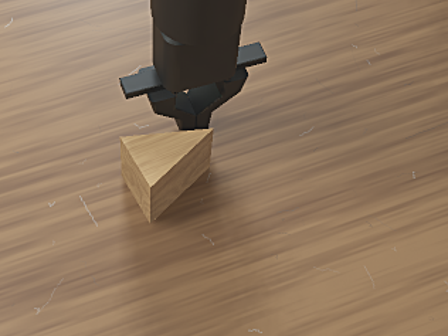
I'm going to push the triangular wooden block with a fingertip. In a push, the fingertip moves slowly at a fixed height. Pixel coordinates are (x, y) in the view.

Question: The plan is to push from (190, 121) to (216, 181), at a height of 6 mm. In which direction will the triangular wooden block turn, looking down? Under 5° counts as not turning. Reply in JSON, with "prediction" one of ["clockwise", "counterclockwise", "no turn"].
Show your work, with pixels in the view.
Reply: In the view, it goes mostly down.
The center of mass is at (161, 170). Projected to the push's height, it's at (160, 183).
The push's line passes right of the center of mass.
Pushing down, right of the center of mass, turns it clockwise.
Answer: {"prediction": "clockwise"}
